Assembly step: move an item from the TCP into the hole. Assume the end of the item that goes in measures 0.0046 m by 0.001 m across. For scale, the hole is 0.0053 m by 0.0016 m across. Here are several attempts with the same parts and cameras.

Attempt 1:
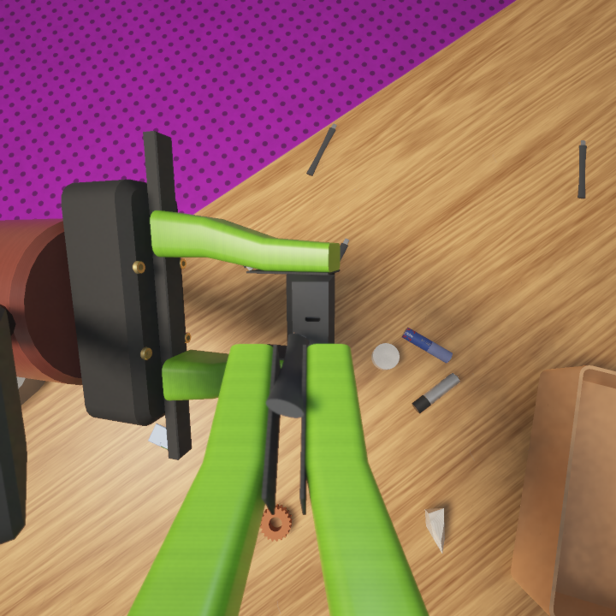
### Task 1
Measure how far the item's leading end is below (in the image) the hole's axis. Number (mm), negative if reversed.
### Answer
5.1
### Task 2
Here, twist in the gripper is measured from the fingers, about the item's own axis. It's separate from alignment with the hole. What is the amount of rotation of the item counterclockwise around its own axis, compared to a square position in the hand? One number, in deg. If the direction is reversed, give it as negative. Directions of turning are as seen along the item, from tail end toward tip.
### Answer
-21
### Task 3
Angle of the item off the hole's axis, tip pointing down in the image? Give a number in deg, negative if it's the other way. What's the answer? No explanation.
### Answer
2
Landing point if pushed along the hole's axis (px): (300, 333)

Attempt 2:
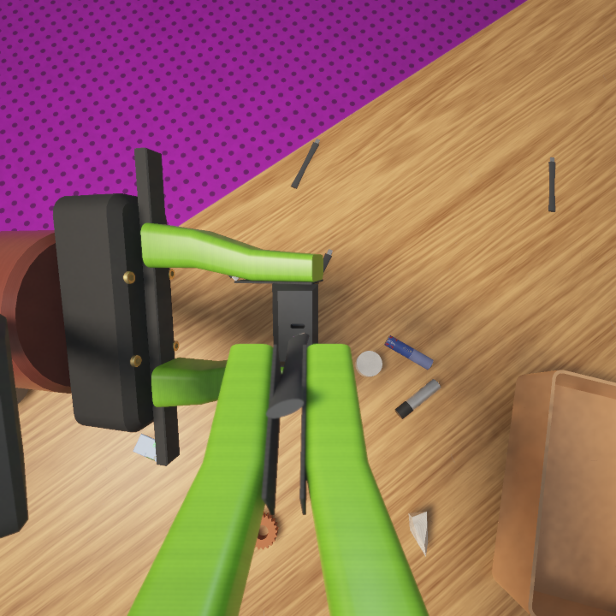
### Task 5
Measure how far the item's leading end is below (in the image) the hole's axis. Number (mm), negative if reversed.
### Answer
1.4
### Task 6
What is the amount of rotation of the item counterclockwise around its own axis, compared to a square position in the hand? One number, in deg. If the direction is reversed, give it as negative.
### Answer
21
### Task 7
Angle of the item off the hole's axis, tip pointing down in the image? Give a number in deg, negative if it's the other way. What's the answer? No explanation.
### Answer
0
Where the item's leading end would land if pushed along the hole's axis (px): (300, 329)

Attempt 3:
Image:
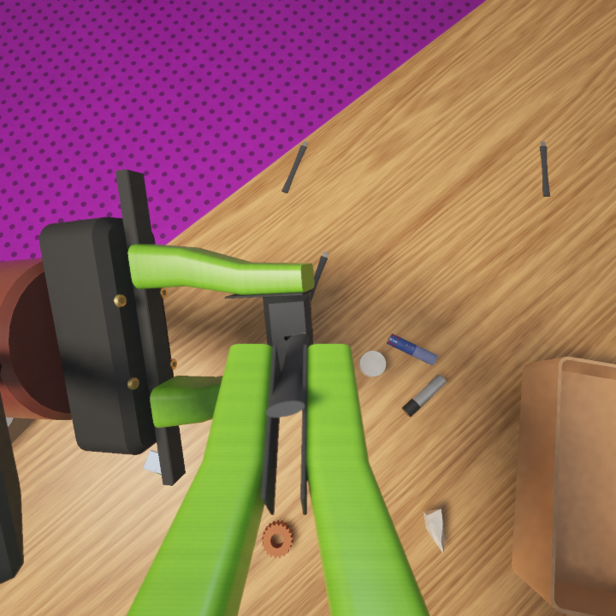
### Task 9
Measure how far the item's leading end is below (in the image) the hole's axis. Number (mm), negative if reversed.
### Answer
-2.8
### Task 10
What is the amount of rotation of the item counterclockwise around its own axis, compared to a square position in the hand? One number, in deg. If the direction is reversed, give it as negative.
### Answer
13
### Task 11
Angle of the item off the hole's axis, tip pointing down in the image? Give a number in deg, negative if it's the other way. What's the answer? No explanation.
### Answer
0
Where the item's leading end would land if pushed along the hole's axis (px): (299, 330)

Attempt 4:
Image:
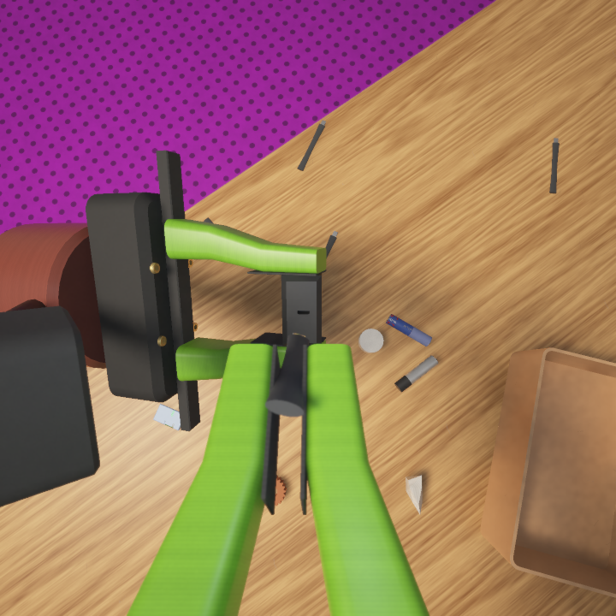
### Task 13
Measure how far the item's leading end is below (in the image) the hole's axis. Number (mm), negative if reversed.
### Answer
1.1
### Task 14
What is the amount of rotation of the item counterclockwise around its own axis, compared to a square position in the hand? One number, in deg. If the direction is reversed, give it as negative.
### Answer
-15
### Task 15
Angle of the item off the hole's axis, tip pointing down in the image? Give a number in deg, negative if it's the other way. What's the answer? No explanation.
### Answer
4
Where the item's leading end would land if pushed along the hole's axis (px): (303, 314)

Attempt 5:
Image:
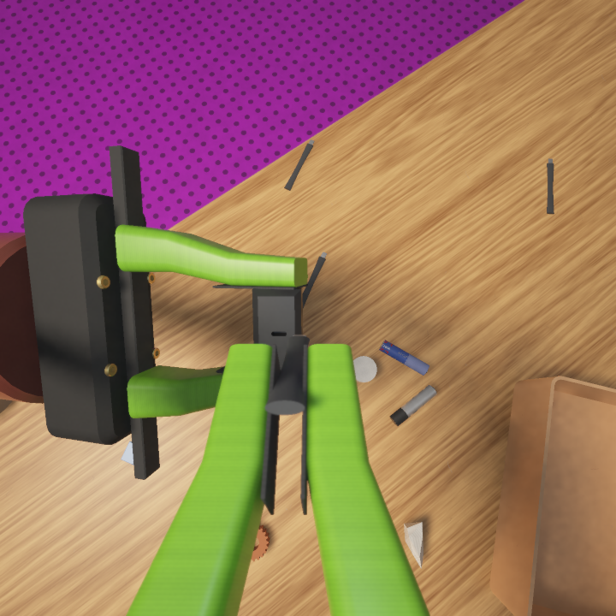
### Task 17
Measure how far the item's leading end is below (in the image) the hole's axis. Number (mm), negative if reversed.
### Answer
0.5
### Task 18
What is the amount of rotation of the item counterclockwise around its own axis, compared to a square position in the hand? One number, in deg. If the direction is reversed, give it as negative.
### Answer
0
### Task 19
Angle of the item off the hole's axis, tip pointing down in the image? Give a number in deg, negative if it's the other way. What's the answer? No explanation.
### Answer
0
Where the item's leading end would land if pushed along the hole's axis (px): (299, 335)

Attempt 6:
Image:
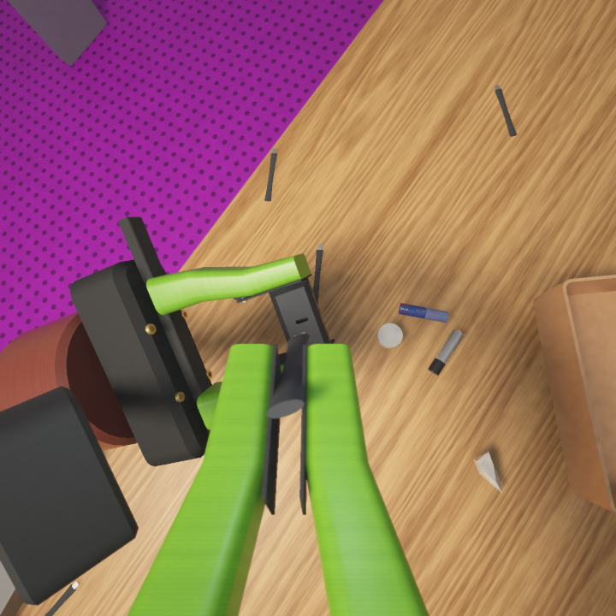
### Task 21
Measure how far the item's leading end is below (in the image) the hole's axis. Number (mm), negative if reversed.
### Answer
0.0
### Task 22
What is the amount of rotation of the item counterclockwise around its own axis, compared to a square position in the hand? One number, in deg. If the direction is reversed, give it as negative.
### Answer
19
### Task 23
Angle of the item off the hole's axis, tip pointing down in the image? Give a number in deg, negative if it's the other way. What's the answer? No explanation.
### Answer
0
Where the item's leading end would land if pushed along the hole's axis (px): (302, 320)

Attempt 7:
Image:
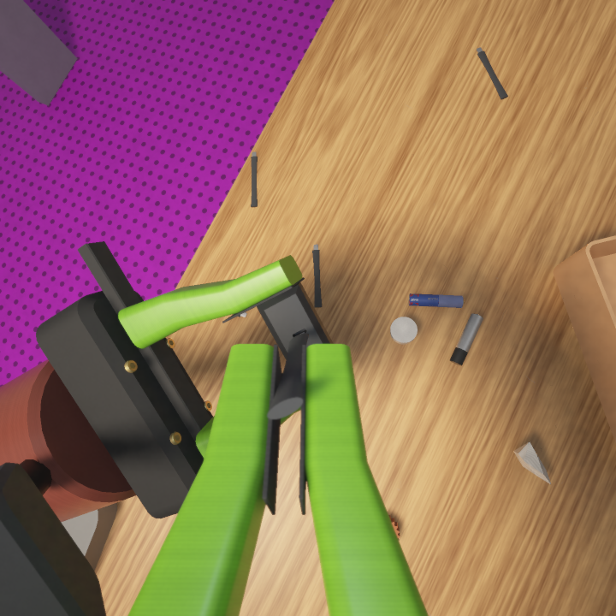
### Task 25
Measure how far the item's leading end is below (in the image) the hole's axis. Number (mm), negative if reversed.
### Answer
0.0
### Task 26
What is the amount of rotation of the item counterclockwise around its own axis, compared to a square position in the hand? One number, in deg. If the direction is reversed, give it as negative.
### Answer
28
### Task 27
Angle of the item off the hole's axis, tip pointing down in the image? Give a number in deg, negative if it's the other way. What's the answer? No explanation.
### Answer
0
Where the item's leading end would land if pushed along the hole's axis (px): (299, 333)

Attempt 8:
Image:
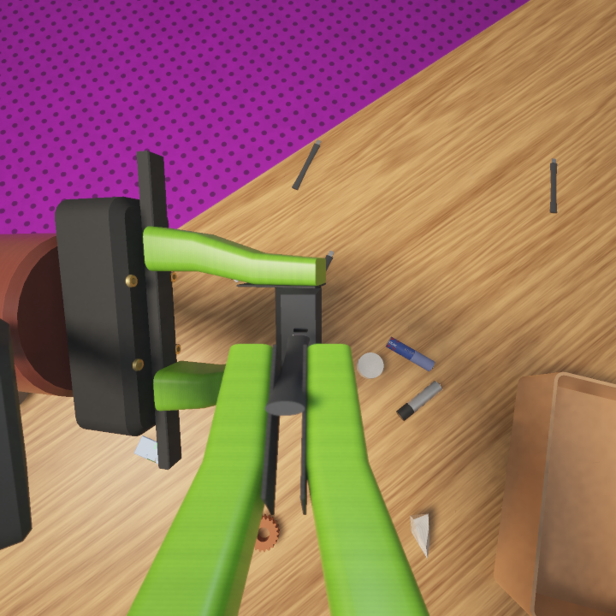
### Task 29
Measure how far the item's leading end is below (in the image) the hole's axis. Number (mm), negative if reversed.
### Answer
0.0
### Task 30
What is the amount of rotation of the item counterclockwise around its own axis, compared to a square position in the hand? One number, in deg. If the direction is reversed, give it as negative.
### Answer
0
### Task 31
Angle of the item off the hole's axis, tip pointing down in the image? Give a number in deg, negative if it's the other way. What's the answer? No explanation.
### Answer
0
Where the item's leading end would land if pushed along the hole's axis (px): (300, 330)
